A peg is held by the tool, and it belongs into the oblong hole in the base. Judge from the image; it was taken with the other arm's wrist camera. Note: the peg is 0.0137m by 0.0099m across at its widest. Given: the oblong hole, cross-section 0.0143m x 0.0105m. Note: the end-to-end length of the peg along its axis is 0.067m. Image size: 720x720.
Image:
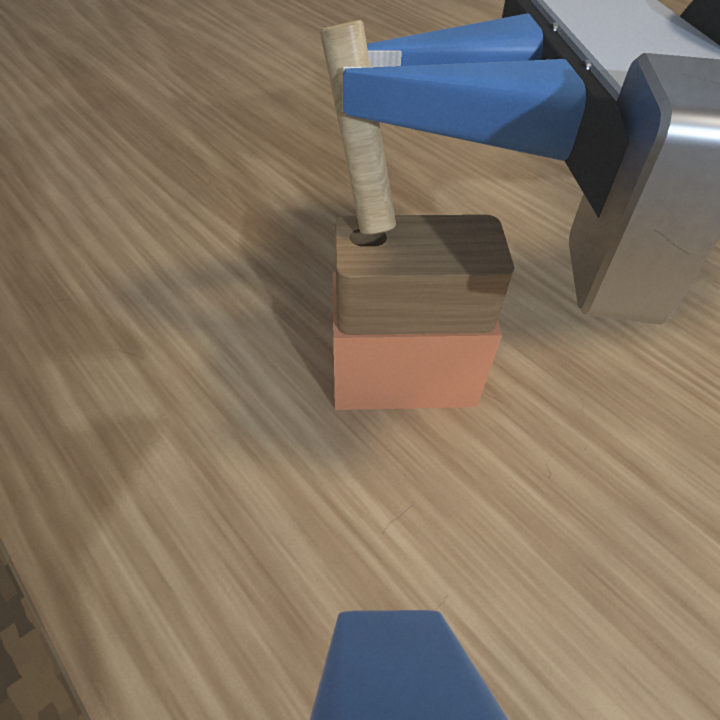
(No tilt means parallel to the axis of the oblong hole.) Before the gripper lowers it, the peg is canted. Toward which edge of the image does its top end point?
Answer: Left

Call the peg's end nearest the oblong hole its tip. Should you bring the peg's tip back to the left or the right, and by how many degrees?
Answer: The left, 13°

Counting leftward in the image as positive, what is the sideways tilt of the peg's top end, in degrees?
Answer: 13°

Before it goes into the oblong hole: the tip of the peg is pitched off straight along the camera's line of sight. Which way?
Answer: Toward the lens

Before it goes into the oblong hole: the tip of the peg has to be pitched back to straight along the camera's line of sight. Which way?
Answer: Away from the lens

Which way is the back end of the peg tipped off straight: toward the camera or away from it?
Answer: The back end is tipped away from the camera.

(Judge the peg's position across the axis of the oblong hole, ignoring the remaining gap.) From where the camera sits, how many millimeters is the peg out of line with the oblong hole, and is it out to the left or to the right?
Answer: 3.6 mm, to the right

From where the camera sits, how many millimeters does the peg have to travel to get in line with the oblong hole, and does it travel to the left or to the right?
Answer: 3.6 mm, to the left

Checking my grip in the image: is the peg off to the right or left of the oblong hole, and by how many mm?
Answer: Right, 3.6 mm
